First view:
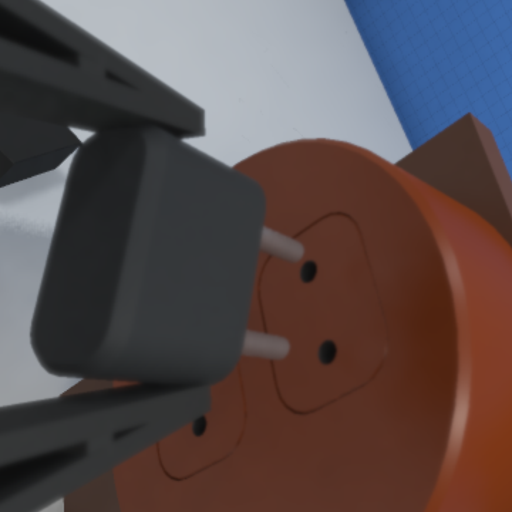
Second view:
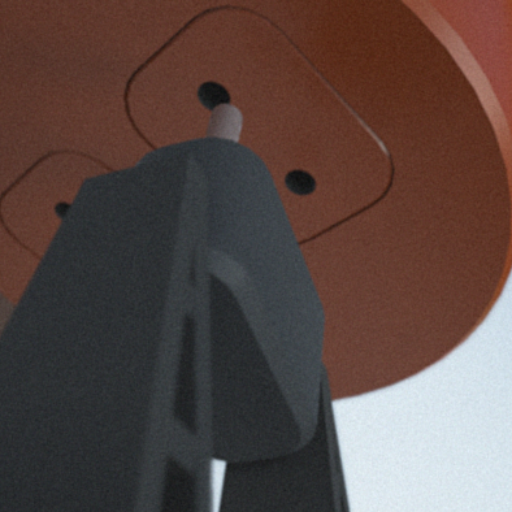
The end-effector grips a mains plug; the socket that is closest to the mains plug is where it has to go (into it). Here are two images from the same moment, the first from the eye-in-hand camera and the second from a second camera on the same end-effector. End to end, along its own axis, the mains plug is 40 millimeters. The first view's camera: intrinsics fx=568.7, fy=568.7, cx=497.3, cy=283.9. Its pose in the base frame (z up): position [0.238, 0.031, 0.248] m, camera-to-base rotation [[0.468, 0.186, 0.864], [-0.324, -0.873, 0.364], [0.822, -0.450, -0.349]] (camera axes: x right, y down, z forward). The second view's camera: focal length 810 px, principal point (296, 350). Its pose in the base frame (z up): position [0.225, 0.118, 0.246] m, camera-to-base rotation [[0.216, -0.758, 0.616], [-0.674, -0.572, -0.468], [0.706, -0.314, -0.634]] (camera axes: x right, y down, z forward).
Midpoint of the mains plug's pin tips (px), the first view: (288, 299)
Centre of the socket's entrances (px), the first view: (317, 310)
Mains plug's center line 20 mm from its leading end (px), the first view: (207, 276)
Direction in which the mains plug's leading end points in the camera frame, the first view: [0.32, 0.22, 0.92]
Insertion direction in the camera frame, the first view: [0.47, 0.19, 0.86]
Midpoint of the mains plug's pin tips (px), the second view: (250, 173)
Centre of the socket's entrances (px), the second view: (258, 141)
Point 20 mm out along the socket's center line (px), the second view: (223, 228)
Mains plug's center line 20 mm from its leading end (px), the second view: (232, 262)
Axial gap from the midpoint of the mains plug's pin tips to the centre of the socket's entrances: 9.1 mm
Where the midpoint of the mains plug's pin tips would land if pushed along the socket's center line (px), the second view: (265, 135)
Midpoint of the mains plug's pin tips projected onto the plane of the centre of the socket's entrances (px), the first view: (323, 307)

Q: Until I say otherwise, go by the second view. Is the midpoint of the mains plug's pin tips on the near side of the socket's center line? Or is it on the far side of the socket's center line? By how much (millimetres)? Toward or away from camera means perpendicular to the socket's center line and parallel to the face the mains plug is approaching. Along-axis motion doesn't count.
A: Near side, 1.5 mm

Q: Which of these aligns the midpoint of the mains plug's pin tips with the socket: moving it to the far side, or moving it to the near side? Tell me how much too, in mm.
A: Far side, 1.5 mm

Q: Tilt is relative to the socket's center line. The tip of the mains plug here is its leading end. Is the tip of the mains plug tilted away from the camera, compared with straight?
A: Yes

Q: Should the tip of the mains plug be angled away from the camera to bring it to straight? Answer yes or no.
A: no

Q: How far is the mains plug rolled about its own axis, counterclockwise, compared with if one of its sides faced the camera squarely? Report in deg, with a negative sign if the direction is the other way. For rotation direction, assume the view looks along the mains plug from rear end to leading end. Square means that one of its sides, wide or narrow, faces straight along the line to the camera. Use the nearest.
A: 29.6

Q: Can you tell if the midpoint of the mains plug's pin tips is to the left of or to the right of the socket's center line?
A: Right

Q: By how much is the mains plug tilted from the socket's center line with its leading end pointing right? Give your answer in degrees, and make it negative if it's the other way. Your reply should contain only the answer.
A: -5.9

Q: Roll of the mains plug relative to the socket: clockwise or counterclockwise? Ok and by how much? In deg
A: Clockwise, 25.4°

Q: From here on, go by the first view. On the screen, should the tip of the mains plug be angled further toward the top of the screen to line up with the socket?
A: Yes

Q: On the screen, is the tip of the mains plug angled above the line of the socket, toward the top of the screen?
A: No
